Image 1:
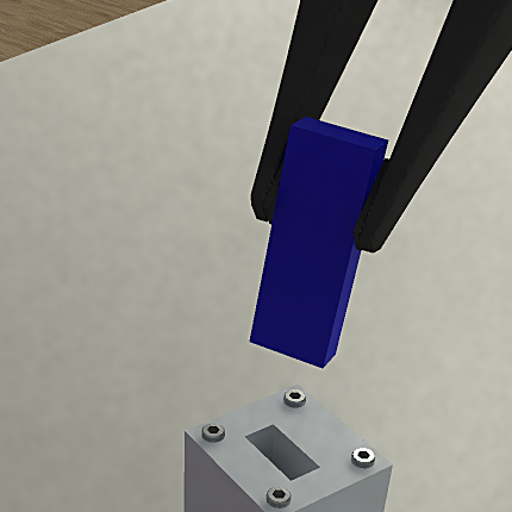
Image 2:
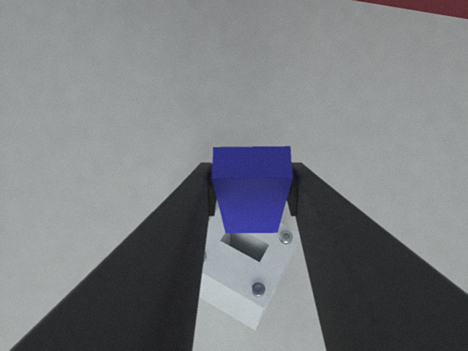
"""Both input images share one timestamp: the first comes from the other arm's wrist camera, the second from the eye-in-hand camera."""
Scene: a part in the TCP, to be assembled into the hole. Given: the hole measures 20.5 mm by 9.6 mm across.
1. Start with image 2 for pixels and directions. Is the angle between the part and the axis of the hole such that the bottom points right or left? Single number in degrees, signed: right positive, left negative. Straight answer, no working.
2
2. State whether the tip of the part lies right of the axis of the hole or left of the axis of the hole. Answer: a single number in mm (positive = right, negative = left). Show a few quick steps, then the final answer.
Bottom at (251, 221), hole at (244, 242)
Gap along the axis ≈ 30.5 mm
Pushed straight in, it lands at (247, 250)
Its miss has a component of 3.7 px right
Scale that way ≈ 2.21 px/mm
Offset = 3.7 / 2.21 = 1.7 mm
Answer: 1.7
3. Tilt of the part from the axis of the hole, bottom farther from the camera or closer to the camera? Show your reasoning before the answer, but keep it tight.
If it were straight, the part would be seen about 25° from end-on
It's seen about 16° from end-on
Its rear end leans 25 - 16 = 9° closer to the camera, so its bottom points farther from the camera
Answer: Farther
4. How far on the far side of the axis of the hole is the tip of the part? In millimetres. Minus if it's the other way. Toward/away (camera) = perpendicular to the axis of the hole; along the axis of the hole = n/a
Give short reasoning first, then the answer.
Image 2: bottom at (251, 221), hole at (244, 242)
Image 1: bottom at (292, 348), hole at (281, 451)
Let g be the gap along the axis, d the offset away from image 2's camera, and s the offset to the right in image 2
s ≈ 1.7 mm
In image 2 it looks 8.1 mm out along the axis: 0.38 g + 0.93 d - 0.01 s = 8.1
In image 1 it looks 25.6 mm out along the axis: 0.75 g - 0.59 d + 0.3 s = 25.6
Solving: g = 30.5 mm, d = -3.7 mm
Answer: -3.7
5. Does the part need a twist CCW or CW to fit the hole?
It needs a 29° twist CW.
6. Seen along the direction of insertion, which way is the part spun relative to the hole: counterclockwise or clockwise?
It's spun counterclockwise.
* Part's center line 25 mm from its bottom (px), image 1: (312, 255)
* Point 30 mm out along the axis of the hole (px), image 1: (290, 359)
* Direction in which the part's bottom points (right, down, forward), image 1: [-0.13, 0.81, 0.57]
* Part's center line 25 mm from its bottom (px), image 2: (251, 200)
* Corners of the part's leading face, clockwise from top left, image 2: (225, 211), (276, 210), (277, 233), (225, 233)
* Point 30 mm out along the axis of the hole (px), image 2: (247, 213)
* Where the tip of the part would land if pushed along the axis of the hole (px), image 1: (283, 441)
